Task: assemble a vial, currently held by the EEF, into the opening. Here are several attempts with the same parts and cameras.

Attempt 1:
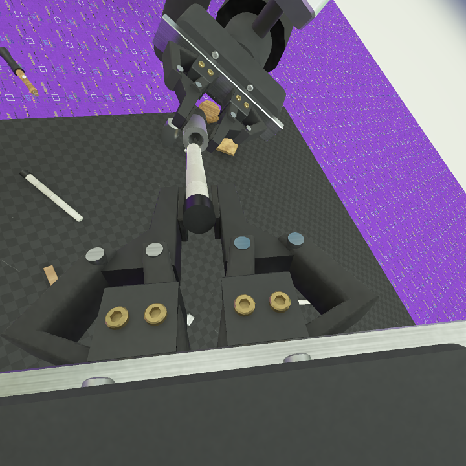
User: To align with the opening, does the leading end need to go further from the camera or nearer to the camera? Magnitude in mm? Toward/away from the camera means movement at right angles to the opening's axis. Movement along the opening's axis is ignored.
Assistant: Nearer, 1.9 mm
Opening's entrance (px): (195, 140)
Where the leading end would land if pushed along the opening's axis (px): (193, 143)

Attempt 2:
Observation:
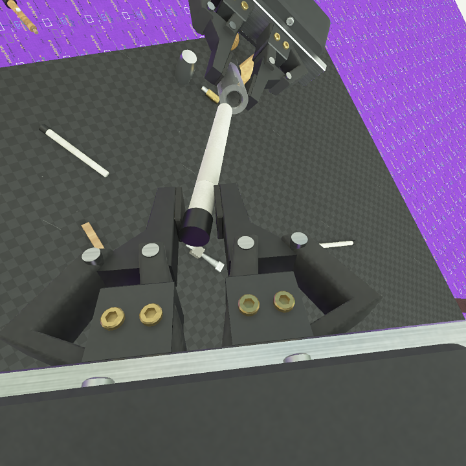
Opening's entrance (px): (234, 99)
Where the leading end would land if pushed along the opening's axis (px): (223, 101)

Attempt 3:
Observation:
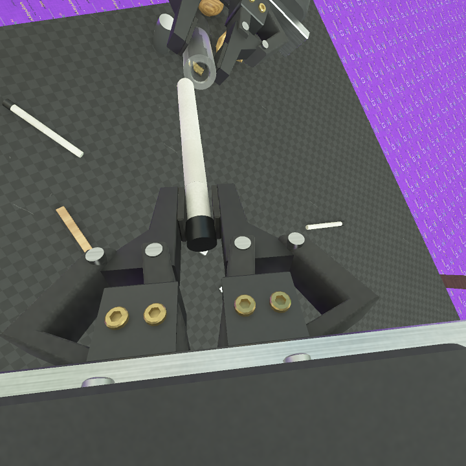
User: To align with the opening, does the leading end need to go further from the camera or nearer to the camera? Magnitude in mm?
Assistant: Nearer, 3.6 mm
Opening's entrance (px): (200, 72)
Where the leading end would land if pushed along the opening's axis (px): (185, 80)

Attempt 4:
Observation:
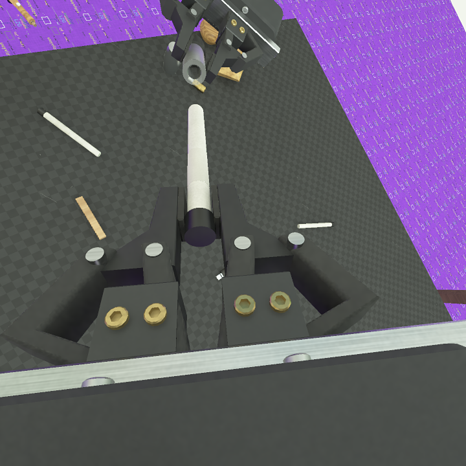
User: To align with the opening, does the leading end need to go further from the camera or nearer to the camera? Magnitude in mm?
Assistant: 0.0 mm
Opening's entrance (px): (194, 72)
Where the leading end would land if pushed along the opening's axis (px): (194, 72)

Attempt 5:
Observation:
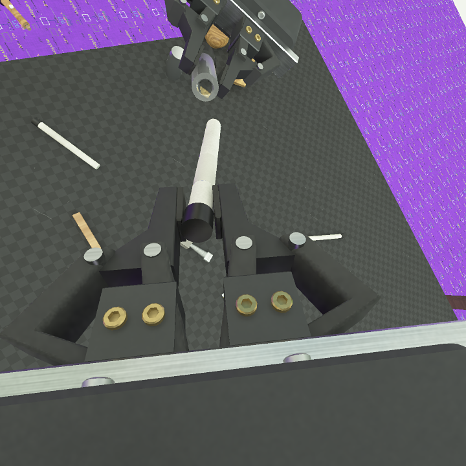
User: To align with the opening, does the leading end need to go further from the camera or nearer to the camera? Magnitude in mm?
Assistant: Nearer, 10.3 mm
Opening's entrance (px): (205, 87)
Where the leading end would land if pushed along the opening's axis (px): (210, 104)

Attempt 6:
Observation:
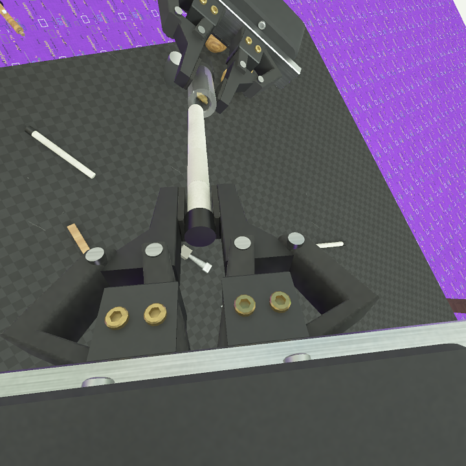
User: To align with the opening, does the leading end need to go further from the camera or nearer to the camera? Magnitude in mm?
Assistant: Further, 0.8 mm
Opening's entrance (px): (202, 103)
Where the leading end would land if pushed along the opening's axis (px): (195, 102)

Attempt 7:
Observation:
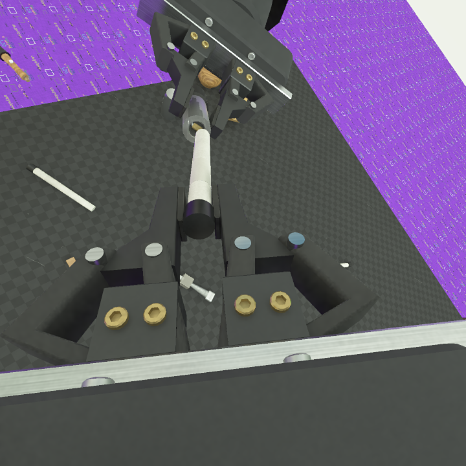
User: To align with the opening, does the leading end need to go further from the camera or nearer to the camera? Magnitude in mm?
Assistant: Nearer, 2.2 mm
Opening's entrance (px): (196, 129)
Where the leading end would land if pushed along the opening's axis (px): (202, 133)

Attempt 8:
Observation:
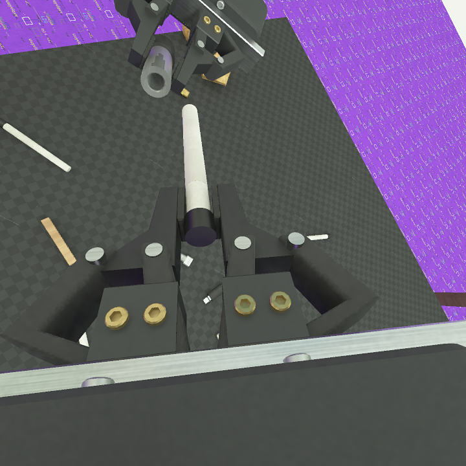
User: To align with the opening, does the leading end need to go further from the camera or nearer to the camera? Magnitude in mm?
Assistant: Nearer, 4.4 mm
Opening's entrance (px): (155, 82)
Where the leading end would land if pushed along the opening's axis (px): (188, 96)
